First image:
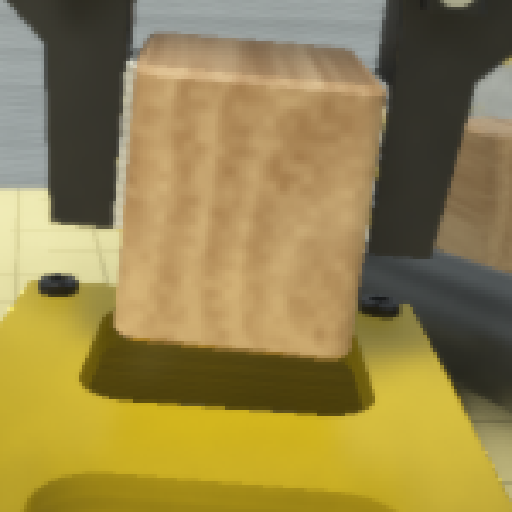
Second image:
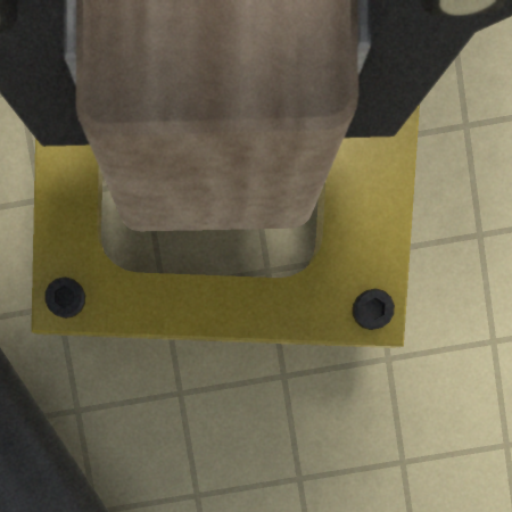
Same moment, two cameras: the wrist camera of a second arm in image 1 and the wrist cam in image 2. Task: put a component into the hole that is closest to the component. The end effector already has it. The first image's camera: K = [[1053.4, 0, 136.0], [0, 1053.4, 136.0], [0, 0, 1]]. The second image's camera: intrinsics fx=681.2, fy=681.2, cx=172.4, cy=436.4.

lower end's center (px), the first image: [228, 306]
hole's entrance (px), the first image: [226, 353]
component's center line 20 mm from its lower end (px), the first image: [245, 154]
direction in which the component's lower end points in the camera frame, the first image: [-0.08, 0.97, 0.24]
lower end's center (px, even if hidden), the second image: [215, 136]
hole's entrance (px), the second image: [212, 159]
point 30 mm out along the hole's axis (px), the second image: [225, 71]
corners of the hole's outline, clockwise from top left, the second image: [102, 36], [333, 44], [320, 279], [95, 270]
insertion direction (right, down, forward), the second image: [0.01, -0.08, 1.00]
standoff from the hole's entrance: 7 mm
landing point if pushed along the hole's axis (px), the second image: [213, 151]
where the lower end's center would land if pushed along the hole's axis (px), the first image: [226, 356]

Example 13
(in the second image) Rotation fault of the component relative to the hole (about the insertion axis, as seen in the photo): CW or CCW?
CCW

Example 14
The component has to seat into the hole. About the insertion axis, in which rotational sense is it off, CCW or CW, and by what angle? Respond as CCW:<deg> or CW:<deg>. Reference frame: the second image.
CCW:2

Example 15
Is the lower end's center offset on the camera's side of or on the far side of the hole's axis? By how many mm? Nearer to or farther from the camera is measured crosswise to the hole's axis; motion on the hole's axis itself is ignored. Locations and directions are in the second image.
1 mm to the far side

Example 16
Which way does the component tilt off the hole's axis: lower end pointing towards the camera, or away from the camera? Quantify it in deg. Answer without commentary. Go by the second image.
5 deg towards

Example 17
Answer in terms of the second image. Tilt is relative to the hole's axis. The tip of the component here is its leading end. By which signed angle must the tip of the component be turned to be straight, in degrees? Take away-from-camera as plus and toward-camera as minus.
+5°

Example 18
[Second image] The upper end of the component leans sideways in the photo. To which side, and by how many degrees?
Left, 4°

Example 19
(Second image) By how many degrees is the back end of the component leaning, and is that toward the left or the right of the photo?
4°, toward the left.

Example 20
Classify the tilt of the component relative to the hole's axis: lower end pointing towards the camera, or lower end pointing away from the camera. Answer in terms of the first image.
away

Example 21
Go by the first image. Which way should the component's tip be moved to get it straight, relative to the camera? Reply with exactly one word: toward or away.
toward
